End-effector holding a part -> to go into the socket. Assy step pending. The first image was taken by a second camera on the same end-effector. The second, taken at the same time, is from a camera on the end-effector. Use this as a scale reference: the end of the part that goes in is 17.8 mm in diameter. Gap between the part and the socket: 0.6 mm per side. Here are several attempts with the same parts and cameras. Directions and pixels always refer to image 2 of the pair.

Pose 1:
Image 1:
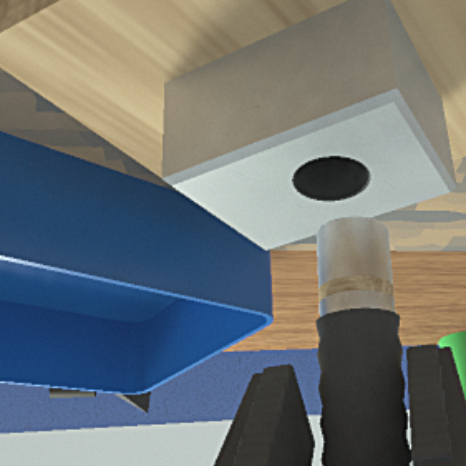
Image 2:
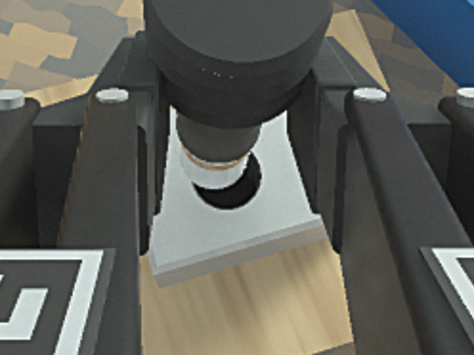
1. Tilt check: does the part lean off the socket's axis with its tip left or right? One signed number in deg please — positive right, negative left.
-2

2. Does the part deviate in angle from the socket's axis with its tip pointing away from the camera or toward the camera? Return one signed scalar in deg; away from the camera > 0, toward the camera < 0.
-4

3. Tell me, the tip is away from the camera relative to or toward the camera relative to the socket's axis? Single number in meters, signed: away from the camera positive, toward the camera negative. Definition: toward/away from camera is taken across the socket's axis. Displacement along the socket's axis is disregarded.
0.000
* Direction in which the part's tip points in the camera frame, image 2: [-0.05, 0.50, 0.87]

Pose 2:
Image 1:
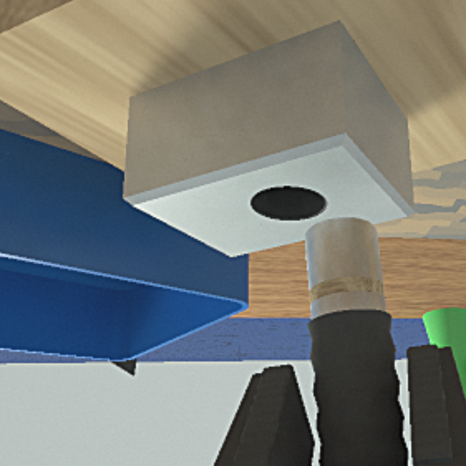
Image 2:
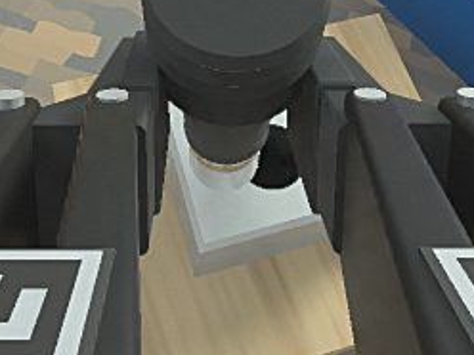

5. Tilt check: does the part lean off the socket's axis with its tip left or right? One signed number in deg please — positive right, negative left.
3

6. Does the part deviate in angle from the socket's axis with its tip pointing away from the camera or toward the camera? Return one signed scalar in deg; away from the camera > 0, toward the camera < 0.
1

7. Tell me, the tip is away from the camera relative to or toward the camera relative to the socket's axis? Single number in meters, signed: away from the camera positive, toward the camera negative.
-0.010
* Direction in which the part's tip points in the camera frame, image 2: [-0.01, 0.52, 0.86]
